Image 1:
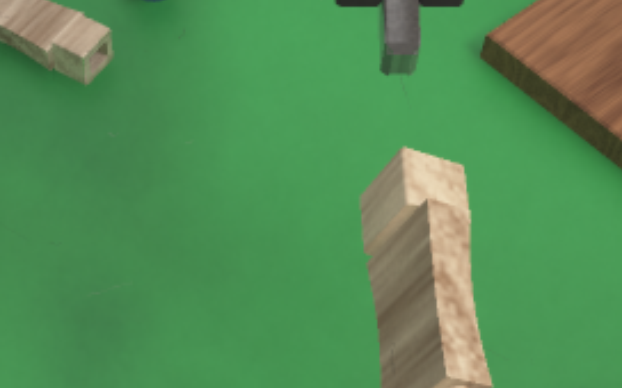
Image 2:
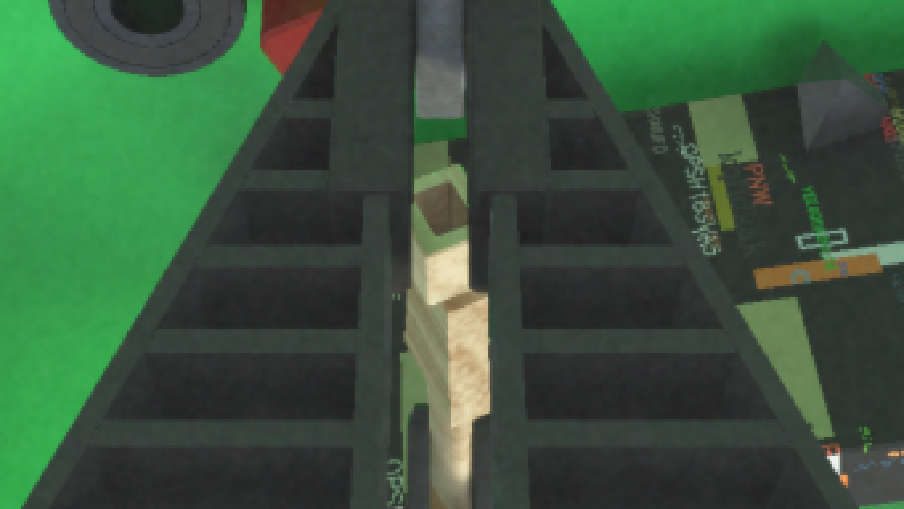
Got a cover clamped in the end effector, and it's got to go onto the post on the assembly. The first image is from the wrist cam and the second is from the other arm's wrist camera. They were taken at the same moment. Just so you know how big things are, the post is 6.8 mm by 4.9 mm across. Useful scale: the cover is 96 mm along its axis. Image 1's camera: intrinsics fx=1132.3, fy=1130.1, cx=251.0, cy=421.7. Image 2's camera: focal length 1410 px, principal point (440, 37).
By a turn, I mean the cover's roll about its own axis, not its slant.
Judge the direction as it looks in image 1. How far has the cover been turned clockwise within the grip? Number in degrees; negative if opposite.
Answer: 24.9
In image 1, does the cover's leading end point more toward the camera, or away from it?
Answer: Away
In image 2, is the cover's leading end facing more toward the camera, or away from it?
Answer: Toward
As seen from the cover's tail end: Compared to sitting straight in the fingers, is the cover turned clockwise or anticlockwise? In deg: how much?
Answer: Clockwise, 24.9°
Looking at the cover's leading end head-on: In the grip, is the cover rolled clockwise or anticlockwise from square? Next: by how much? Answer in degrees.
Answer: Anticlockwise, 24.9°
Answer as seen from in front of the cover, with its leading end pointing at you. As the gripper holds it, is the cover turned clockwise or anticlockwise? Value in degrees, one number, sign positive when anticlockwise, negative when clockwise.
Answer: 24.9
